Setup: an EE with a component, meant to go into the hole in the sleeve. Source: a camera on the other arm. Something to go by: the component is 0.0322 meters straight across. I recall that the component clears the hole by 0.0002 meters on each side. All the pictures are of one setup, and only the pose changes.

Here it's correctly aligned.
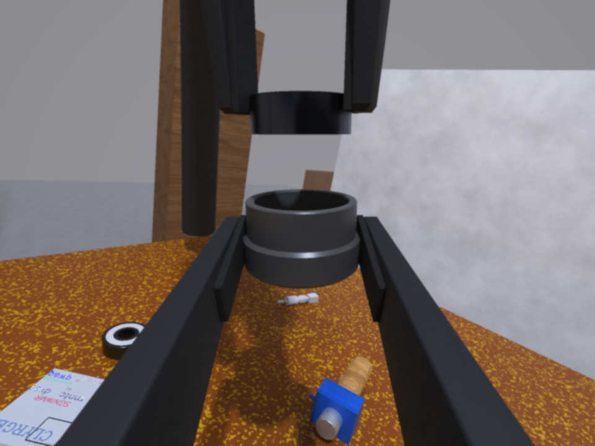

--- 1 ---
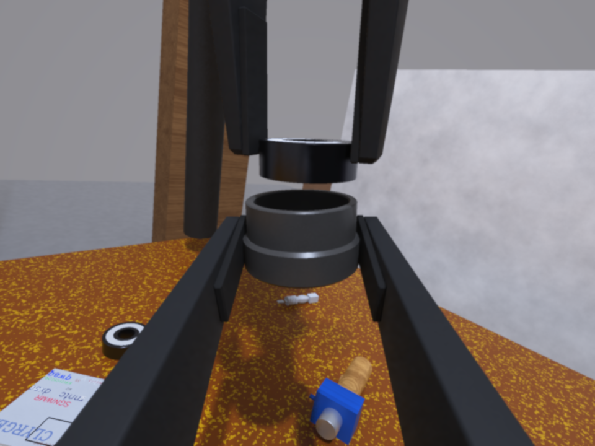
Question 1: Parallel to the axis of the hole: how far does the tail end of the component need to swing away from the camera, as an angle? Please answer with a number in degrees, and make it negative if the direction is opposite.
1

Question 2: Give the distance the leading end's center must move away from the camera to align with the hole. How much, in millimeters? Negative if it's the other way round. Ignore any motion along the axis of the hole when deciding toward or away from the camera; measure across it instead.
0.7

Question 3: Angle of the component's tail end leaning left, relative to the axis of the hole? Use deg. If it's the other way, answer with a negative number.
-2

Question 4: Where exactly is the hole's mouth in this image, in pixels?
[301, 198]

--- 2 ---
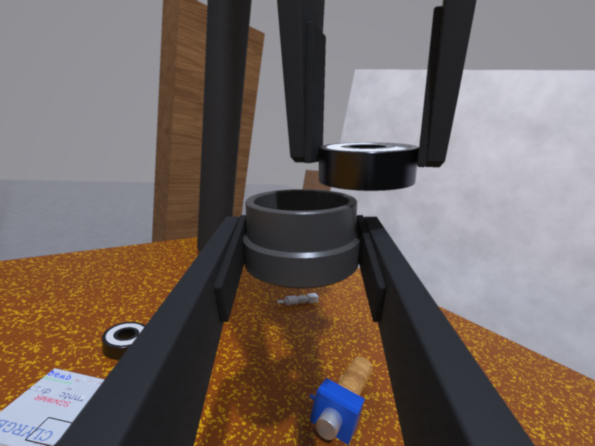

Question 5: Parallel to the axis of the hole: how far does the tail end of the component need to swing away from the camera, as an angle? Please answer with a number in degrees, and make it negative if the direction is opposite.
3

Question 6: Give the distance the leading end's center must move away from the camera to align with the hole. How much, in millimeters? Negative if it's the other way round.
-3.0

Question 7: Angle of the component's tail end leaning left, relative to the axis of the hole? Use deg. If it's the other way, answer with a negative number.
1

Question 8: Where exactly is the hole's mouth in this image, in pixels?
[301, 198]

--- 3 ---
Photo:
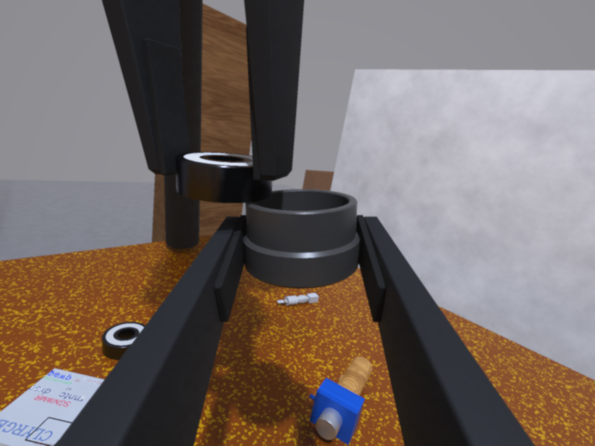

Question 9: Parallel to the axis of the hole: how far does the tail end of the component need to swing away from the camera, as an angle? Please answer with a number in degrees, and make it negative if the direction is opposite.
3

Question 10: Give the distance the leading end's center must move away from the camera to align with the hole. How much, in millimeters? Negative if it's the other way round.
-6.8

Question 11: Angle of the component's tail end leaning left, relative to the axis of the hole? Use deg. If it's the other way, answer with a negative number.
-5

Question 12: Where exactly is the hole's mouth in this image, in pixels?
[301, 198]

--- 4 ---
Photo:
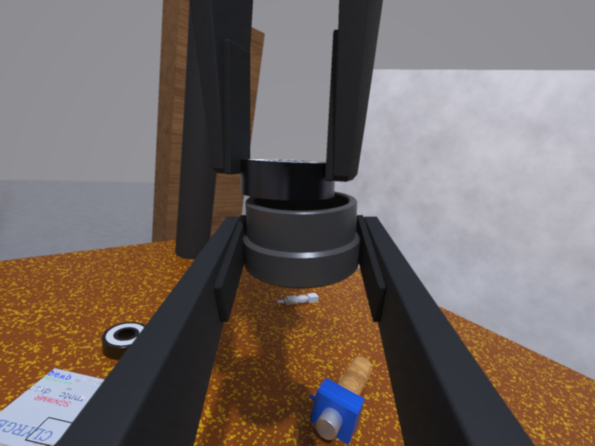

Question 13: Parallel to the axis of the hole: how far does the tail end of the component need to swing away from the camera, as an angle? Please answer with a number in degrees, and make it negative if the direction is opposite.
-4

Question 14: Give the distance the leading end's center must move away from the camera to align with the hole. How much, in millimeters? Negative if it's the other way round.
-1.9

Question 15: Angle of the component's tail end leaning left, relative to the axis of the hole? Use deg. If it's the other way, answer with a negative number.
-3

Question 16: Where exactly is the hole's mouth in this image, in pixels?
[301, 198]
